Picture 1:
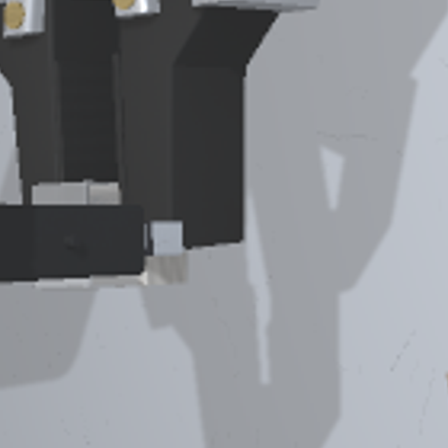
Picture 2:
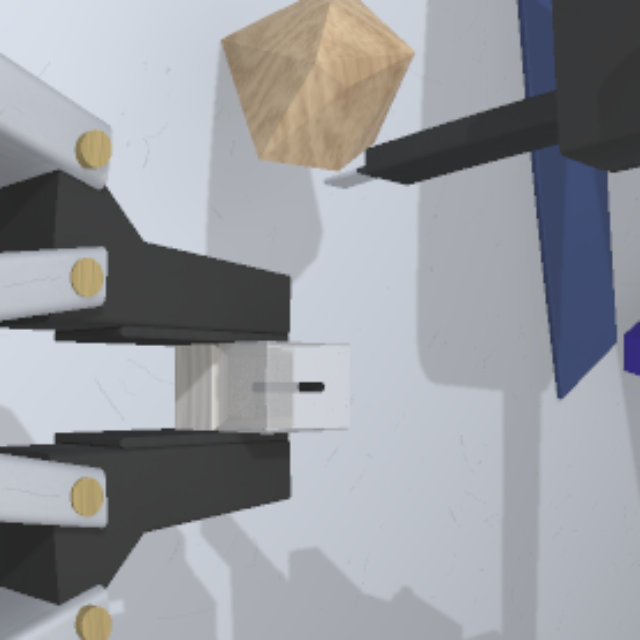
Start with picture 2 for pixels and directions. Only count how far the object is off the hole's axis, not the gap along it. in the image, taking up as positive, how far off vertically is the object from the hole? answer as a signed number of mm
+27.4 mm
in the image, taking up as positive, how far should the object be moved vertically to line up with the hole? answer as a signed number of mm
-27.4 mm
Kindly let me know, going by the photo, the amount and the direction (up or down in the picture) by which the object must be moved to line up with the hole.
Down, 27.4 mm
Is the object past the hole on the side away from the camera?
Yes
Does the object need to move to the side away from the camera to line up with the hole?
No
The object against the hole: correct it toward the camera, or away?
toward the camera
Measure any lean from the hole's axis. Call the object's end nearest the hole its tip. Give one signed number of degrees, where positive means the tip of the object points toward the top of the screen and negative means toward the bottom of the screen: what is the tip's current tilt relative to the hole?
-5.4
